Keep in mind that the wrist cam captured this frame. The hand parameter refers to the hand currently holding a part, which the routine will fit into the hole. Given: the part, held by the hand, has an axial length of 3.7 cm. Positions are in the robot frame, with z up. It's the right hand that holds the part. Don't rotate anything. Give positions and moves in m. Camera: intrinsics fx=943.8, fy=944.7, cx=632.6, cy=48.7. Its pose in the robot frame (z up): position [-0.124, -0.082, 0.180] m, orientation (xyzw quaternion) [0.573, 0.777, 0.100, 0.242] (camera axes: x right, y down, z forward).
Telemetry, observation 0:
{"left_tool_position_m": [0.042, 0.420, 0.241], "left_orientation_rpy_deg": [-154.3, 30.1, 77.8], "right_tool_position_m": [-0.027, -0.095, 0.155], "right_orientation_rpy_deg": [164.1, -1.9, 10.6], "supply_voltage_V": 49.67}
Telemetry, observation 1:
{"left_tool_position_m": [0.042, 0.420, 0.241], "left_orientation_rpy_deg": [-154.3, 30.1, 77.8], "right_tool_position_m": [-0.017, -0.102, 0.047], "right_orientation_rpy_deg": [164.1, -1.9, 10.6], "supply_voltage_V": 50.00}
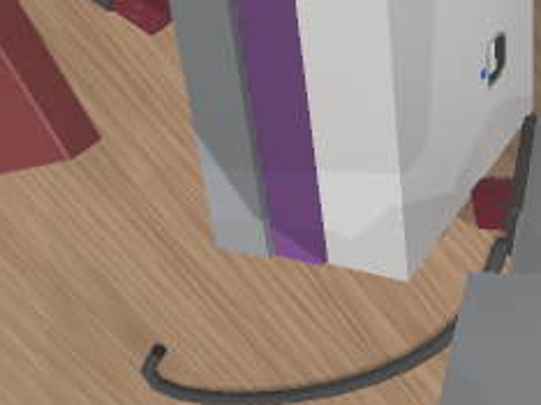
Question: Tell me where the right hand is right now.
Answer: [-0.017, -0.102, 0.047]

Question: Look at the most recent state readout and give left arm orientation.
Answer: [-154.3, 30.1, 77.8]
